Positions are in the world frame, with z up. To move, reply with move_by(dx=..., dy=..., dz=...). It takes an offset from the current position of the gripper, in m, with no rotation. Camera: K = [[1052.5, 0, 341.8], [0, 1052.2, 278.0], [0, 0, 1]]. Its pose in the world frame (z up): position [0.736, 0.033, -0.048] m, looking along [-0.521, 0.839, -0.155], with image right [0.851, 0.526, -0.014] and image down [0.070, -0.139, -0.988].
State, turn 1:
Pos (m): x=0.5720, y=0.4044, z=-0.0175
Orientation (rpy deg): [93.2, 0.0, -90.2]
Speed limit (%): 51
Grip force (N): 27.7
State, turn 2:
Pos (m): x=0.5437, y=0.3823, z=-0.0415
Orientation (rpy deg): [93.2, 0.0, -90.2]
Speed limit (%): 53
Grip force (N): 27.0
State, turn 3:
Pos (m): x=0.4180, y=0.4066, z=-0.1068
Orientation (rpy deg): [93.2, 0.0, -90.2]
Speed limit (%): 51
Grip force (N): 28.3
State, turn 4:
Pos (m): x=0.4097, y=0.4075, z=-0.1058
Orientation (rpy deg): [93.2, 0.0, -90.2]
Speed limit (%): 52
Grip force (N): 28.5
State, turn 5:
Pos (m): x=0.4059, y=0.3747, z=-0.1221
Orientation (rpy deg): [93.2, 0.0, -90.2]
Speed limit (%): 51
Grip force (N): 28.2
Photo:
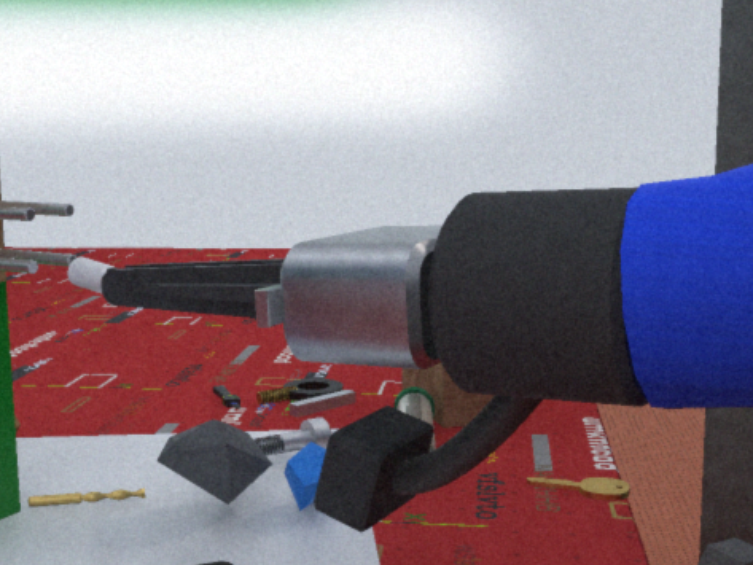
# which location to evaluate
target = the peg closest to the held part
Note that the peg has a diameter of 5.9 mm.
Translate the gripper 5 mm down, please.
move_by(dx=0.0000, dy=0.0000, dz=-0.0050)
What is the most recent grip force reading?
28.2 N
